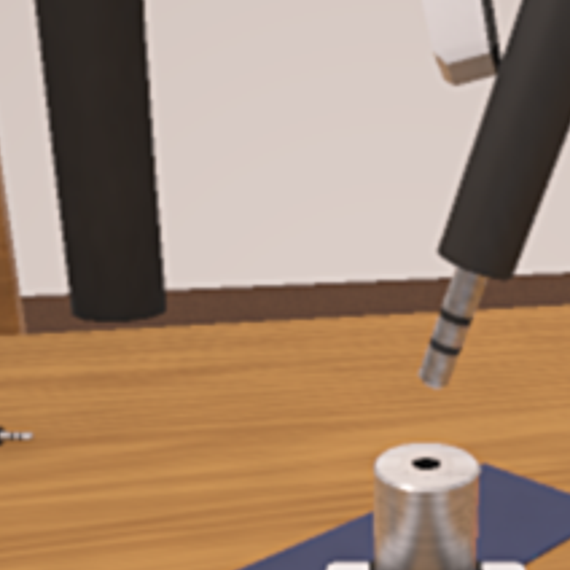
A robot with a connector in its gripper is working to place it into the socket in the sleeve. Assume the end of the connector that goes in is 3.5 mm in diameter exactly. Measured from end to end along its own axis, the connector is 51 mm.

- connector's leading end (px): (431, 383)
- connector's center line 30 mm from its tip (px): (531, 106)
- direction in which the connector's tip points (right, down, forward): [-0.30, 0.85, 0.43]
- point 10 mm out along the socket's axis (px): (427, 389)
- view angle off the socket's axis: 64 degrees
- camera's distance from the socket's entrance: 10.9 cm
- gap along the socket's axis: 14 mm
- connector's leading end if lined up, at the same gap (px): (427, 359)
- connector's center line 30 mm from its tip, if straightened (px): (436, 90)
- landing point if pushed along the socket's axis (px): (430, 493)
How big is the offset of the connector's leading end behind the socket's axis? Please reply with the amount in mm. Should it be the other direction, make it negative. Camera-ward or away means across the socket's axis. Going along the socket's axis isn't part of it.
-8
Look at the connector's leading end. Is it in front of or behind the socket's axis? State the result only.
in front
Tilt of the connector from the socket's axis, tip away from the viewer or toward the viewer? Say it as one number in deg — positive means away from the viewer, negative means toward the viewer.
2
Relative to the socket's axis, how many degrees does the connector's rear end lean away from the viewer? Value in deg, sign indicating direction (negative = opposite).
-2
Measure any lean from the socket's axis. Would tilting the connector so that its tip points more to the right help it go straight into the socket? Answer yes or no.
yes
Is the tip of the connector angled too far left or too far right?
Too far left
